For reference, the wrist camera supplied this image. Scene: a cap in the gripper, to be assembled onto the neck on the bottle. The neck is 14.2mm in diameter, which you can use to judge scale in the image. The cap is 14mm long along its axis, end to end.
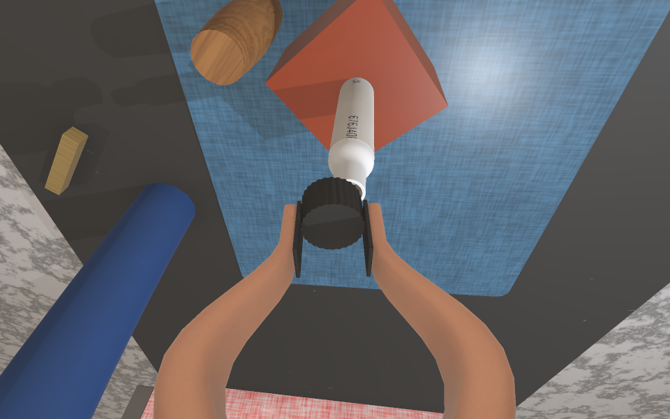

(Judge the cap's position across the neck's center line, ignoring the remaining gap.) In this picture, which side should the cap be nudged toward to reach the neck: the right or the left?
It should be nudged toward the right.

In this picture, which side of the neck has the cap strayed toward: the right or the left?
It has strayed toward the left.

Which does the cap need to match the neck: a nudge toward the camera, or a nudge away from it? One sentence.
It needs a nudge away from the camera.

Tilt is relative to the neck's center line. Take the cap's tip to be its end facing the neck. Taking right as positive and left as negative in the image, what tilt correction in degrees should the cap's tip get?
7°

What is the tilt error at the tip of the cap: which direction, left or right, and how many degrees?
Left, 7°
